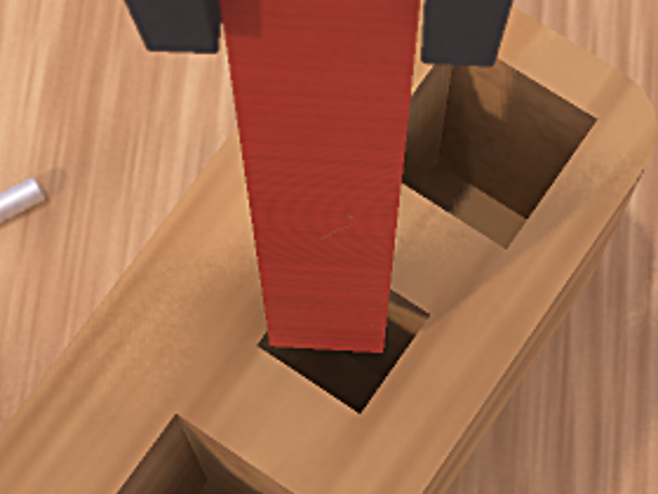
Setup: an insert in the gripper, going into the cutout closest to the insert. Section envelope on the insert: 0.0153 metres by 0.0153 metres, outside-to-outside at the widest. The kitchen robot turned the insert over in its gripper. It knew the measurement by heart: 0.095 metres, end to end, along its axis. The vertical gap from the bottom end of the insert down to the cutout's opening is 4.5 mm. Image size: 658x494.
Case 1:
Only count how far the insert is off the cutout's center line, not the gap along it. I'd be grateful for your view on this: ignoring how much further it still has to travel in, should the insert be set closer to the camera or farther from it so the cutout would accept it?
closer

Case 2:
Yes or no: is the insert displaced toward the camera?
No

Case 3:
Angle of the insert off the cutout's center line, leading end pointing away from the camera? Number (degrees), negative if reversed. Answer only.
-1

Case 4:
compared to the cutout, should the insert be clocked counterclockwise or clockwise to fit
clockwise

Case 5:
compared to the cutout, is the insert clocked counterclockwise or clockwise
counterclockwise
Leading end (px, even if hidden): [330, 297]
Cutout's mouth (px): [343, 330]
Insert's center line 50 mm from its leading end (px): [328, 127]
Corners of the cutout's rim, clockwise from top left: [328, 248], [430, 314], [360, 414], [256, 345]
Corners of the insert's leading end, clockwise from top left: [282, 246], [384, 252], [378, 349], [274, 343]
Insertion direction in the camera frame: [0.00, 0.25, 0.97]
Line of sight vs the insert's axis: 20°
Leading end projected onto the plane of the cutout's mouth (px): [330, 308]
